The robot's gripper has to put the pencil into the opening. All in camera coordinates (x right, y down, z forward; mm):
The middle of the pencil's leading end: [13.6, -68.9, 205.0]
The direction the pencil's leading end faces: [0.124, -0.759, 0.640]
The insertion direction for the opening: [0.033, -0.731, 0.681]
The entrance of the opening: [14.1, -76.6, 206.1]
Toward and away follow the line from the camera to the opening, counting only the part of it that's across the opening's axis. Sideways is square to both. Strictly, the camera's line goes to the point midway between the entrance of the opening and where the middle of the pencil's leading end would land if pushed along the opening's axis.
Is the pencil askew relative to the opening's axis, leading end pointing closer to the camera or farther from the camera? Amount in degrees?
Closer, 2 deg

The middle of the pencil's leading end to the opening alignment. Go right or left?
Right

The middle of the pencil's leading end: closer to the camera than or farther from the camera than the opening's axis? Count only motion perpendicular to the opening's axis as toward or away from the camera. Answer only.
Farther

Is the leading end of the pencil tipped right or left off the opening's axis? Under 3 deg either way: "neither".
Right
